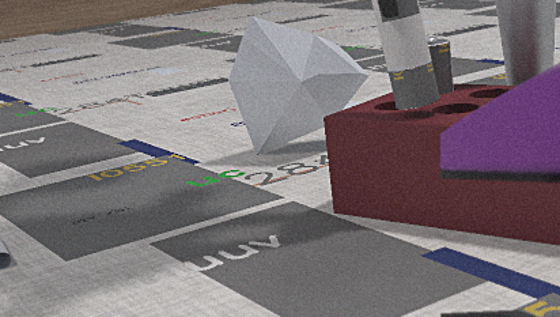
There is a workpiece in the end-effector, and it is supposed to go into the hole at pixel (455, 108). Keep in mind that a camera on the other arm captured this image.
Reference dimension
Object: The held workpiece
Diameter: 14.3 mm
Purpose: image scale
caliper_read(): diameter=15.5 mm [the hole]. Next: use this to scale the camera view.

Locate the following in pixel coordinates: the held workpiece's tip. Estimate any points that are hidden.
x=418, y=103
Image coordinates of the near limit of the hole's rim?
x=456, y=113
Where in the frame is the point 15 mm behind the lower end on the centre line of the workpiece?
x=408, y=58
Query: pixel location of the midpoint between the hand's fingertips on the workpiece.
x=398, y=13
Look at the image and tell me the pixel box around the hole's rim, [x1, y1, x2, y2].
[432, 103, 479, 113]
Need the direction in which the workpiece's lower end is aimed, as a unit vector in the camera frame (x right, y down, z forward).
[0.23, 0.95, 0.19]
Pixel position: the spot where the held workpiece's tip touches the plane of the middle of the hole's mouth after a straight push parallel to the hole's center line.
x=419, y=115
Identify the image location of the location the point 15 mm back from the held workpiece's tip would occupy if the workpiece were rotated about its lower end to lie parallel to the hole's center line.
x=414, y=57
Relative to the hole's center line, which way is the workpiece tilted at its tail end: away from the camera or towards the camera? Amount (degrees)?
2° away
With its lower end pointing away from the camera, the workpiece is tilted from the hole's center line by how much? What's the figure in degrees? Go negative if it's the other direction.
-2
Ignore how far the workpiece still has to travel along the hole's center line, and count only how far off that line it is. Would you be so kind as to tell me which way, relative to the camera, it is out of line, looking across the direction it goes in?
Toward the camera
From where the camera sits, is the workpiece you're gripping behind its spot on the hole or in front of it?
In front
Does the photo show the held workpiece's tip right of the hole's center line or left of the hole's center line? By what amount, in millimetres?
12.0 mm left
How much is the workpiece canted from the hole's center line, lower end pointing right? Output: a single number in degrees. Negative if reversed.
8
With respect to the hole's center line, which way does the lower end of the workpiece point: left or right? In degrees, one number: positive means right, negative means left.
8
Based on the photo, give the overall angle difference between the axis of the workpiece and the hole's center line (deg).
8
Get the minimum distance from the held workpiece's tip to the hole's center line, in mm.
13.1
